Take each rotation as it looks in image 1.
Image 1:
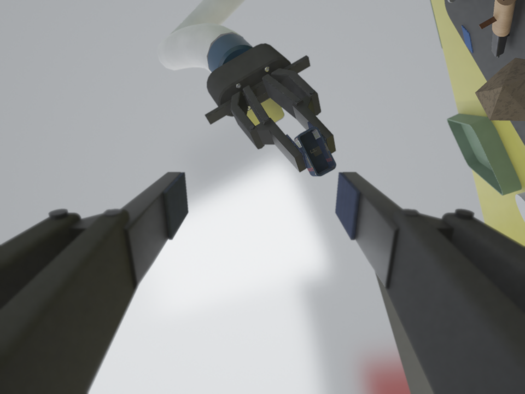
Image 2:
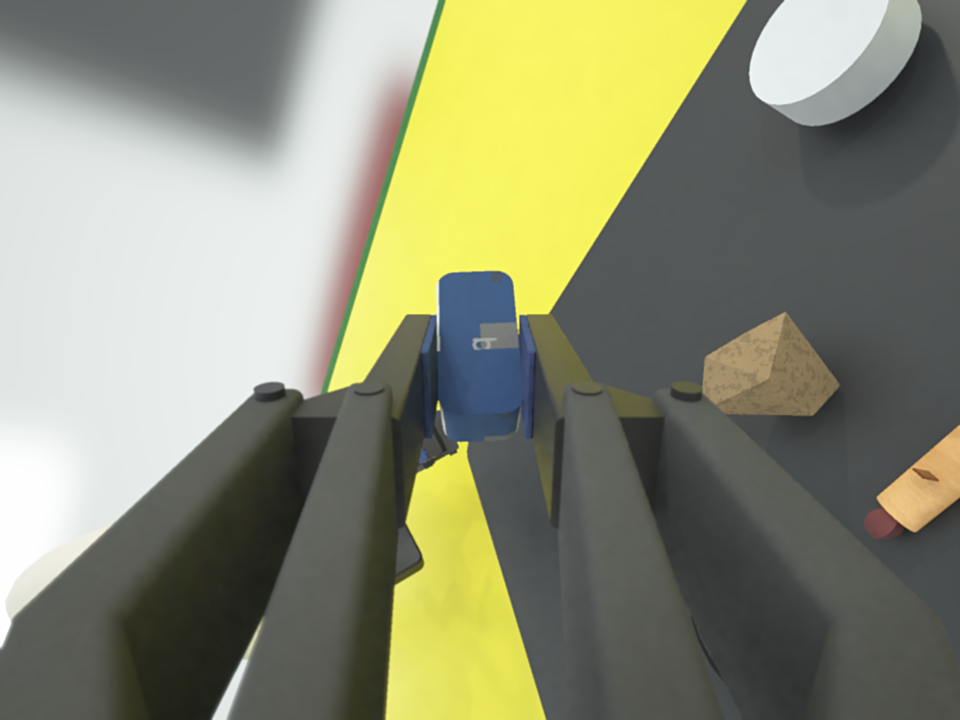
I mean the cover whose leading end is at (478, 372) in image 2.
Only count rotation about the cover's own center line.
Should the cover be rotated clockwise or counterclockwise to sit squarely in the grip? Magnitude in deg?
Counterclockwise, 3°

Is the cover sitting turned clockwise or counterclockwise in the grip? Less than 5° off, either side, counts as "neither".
neither
